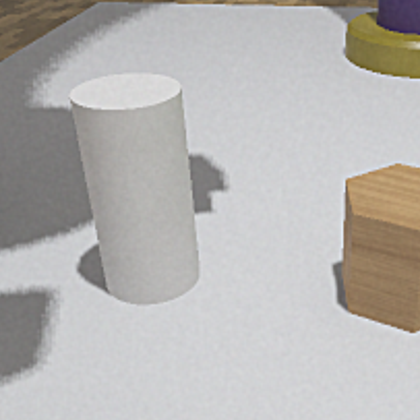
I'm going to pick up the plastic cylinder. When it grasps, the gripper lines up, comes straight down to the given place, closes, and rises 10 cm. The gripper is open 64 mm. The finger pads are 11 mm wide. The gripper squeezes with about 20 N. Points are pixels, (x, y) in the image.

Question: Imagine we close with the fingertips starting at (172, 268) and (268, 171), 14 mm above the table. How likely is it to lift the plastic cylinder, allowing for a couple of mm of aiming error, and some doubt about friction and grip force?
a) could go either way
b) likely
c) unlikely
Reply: c
